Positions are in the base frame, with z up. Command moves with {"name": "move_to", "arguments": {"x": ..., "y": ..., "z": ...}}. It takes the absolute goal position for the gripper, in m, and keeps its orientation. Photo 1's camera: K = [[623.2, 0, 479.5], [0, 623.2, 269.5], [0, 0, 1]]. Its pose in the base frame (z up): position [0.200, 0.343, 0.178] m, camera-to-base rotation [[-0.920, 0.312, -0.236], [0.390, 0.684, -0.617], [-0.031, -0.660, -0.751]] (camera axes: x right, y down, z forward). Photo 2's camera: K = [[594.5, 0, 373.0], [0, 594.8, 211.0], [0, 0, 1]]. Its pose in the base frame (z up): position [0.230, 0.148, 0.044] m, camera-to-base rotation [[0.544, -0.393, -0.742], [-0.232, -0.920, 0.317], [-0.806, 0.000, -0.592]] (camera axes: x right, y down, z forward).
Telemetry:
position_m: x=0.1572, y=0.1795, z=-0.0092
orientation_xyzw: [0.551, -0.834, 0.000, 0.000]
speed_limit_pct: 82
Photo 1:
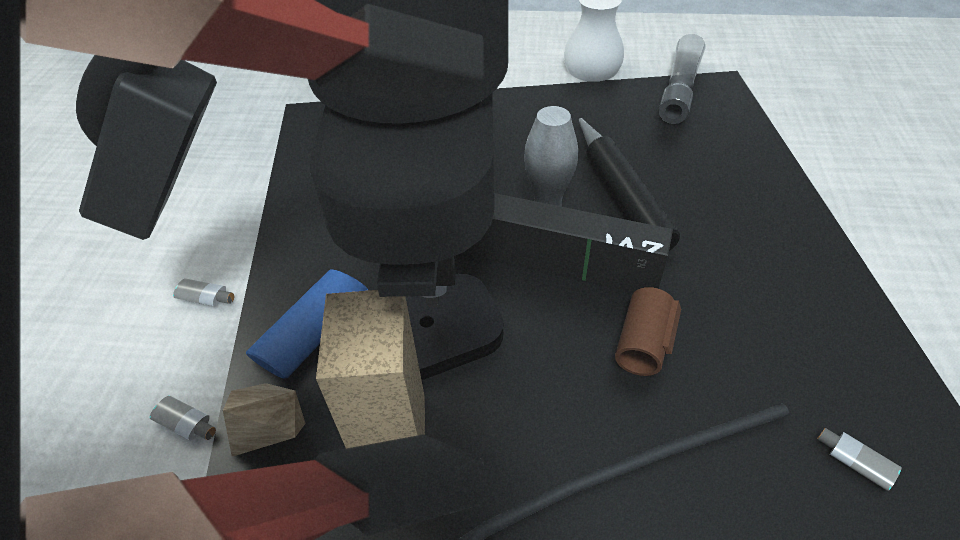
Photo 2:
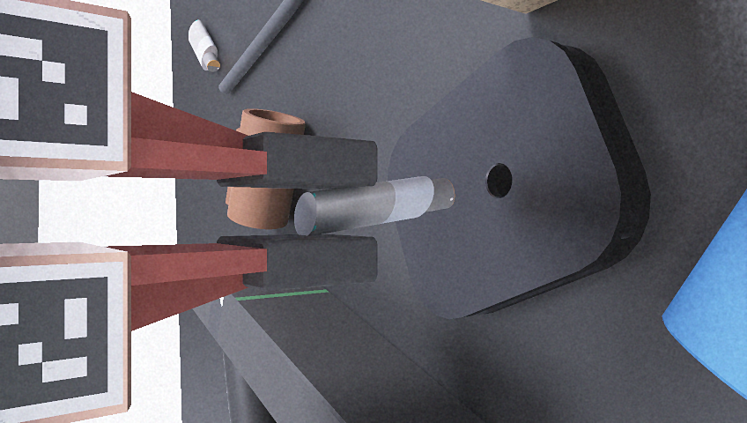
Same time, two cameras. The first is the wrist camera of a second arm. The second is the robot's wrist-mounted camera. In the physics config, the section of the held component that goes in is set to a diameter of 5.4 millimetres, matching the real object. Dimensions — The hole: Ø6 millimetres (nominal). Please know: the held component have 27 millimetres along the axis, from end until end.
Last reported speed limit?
82%

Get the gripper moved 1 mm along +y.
{"name": "move_to", "arguments": {"x": 0.1572, "y": 0.1805, "z": -0.0092}}

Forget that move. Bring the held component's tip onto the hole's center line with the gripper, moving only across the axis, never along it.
{"name": "move_to", "arguments": {"x": 0.1610, "y": 0.1804, "z": -0.0092}}
